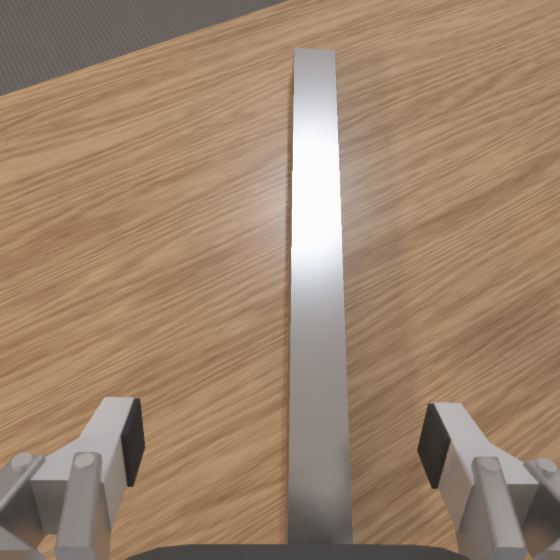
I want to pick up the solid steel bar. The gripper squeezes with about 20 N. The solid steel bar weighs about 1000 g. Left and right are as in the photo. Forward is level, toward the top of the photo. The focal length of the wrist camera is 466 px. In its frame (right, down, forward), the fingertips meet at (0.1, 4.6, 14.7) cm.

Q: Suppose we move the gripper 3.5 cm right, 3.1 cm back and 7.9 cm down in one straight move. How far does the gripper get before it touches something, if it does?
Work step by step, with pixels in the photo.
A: Path of the gripper's tip: (284, 424) to (352, 518)
Height above the table: 7.1 cm to -0.8 cm
After 7.3 cm, a finger hits the table at (212, 519).
Answer: About 7.3 cm

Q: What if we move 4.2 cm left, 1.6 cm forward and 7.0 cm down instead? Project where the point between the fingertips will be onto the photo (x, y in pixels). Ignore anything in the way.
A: (183, 406)

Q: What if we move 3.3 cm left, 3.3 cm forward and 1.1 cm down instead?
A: (190, 332)

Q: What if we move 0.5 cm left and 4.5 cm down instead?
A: (264, 438)

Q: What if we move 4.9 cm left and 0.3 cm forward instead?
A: (129, 413)

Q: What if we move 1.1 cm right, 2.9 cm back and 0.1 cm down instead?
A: (323, 527)

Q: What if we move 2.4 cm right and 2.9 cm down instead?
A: (343, 434)

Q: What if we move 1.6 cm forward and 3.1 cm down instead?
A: (279, 392)
